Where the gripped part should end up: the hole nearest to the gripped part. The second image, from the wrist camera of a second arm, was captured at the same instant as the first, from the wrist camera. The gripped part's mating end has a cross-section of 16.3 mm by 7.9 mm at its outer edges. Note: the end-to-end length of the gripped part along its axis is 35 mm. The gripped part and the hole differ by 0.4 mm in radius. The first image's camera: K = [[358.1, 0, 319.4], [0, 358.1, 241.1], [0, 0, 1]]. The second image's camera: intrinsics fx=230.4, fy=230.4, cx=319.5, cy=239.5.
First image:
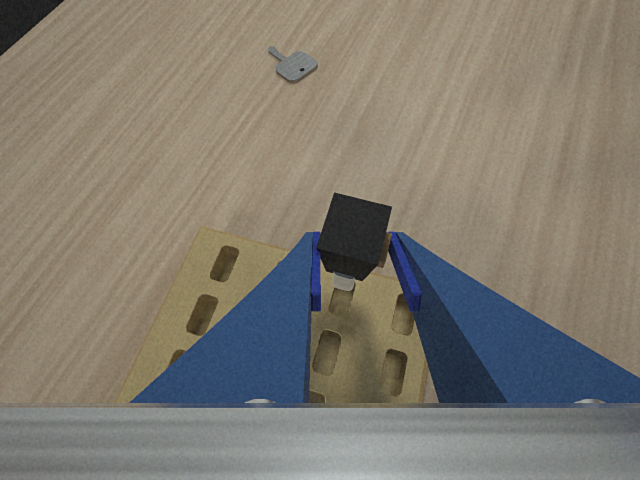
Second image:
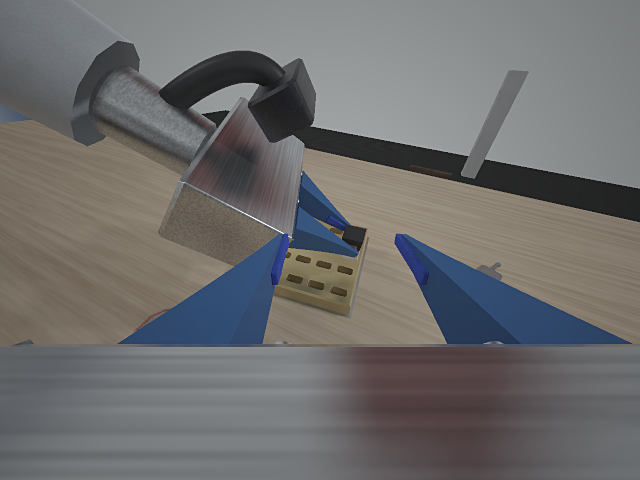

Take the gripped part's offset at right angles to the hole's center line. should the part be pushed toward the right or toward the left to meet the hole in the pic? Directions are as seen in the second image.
toward the left

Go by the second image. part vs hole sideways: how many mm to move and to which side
2.8 mm, left

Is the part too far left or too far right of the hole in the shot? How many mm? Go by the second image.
Right, 2.8 mm

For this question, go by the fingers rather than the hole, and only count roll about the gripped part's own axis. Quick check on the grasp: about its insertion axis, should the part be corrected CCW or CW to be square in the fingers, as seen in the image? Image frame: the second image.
CCW
